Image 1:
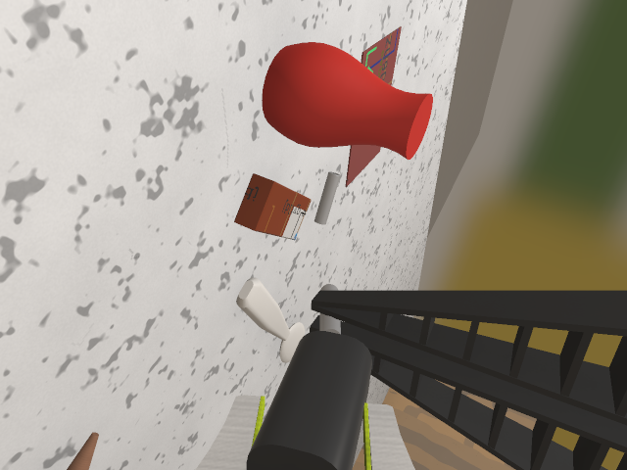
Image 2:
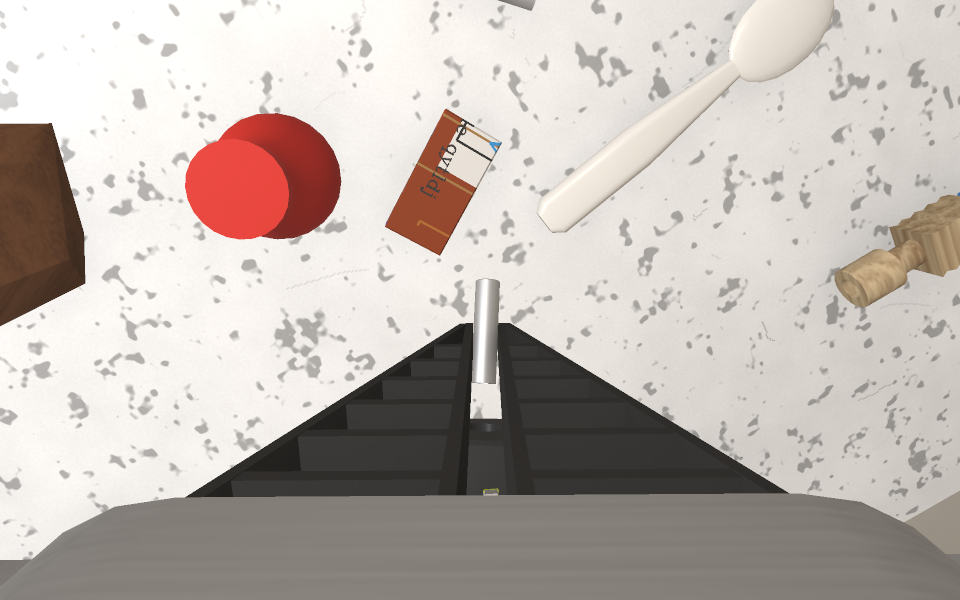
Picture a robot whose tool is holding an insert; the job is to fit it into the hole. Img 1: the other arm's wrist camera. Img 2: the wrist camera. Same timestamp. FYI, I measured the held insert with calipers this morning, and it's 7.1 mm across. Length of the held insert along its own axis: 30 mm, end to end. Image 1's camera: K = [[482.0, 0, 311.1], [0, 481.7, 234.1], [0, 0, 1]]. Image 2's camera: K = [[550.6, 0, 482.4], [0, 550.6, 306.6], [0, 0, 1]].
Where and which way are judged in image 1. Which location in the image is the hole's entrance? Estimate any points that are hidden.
(327, 362)

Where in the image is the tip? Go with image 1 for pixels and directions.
(330, 337)

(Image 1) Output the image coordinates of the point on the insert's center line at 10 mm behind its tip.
(330, 320)

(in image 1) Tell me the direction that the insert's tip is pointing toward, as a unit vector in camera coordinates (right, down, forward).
[-0.02, 0.41, -0.91]

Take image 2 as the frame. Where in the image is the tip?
(483, 383)

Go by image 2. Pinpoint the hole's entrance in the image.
(482, 426)

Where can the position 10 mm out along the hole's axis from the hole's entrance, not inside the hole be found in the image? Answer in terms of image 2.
(483, 391)

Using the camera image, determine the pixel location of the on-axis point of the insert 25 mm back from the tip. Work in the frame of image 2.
(487, 296)

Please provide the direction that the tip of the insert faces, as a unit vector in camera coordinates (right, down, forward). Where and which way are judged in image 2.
[-0.04, 0.99, -0.16]

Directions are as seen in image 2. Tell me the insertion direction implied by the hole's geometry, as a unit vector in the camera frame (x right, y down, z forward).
[-0.01, 1.00, 0.07]

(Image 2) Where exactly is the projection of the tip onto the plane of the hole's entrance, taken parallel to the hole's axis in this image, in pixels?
(482, 424)

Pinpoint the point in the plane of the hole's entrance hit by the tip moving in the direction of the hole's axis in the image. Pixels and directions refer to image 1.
(322, 360)

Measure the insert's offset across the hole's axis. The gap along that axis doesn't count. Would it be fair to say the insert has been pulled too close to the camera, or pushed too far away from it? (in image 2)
pushed

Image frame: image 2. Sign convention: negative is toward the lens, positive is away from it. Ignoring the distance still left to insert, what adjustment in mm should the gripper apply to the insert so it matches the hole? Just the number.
-2

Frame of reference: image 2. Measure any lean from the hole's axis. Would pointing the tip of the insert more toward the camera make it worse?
Yes

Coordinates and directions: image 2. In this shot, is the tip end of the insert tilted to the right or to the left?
It's tilted to the left.
